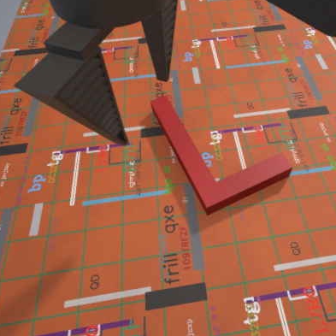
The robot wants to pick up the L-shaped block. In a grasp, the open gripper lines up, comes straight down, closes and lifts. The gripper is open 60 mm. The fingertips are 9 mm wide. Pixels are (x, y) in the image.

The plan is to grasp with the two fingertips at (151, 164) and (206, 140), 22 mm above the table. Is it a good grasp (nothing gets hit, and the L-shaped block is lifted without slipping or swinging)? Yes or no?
No
